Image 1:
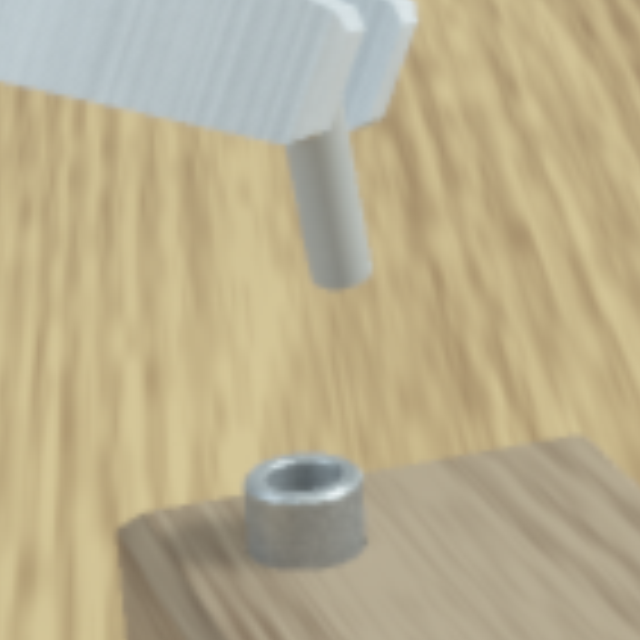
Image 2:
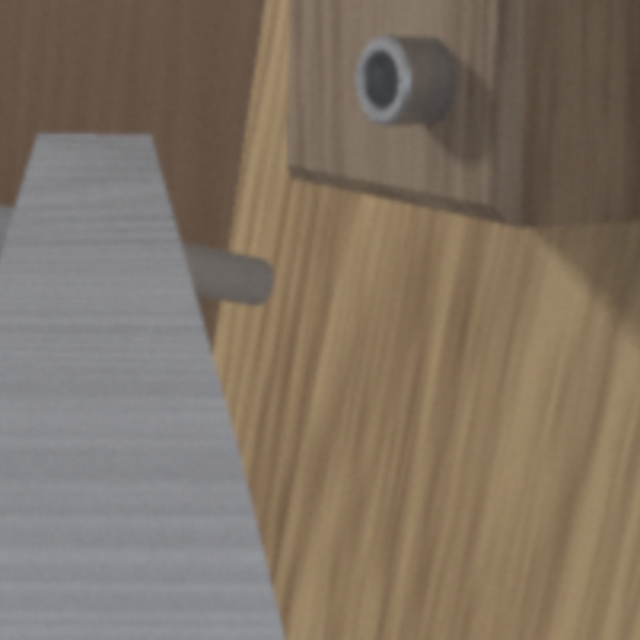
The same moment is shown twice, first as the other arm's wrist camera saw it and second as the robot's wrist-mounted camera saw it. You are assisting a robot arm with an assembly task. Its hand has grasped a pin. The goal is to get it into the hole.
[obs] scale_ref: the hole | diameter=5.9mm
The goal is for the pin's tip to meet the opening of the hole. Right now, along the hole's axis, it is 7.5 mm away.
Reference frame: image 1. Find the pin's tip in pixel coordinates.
[341, 271]

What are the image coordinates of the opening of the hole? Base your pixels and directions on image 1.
[302, 474]

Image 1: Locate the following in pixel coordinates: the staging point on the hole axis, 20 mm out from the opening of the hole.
[285, 228]

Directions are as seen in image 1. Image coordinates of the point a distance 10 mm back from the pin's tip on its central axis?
[322, 172]

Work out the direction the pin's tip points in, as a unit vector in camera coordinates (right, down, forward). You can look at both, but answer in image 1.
[0.20, 0.75, 0.63]

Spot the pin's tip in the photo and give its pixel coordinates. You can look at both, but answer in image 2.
[257, 282]

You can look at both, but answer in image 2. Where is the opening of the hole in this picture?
[379, 80]

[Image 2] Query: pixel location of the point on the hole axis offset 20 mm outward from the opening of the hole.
[204, 80]

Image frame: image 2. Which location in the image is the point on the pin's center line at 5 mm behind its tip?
[221, 275]

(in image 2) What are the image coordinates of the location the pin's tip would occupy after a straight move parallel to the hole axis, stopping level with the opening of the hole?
[317, 277]

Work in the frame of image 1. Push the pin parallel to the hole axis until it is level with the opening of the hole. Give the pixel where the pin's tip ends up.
[346, 356]

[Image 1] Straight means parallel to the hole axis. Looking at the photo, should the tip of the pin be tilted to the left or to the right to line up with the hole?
To the left.

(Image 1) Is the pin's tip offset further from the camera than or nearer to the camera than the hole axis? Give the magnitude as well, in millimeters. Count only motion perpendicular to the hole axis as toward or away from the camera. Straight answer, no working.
Further, 23.9 mm

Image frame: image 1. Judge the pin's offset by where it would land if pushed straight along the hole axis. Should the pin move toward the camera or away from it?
toward

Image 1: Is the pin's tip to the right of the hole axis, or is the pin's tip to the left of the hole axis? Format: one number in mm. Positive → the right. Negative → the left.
+4.1

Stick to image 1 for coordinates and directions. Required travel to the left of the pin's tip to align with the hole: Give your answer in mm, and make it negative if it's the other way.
+4.1

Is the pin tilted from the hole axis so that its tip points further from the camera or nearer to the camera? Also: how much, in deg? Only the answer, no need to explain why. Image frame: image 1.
Further, 15.7 degrees

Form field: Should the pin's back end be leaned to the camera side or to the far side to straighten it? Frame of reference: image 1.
The back end should be leaned 15.7° to the far side.

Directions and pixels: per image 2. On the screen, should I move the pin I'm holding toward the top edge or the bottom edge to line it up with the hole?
top

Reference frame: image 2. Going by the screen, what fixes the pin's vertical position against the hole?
Bring it higher
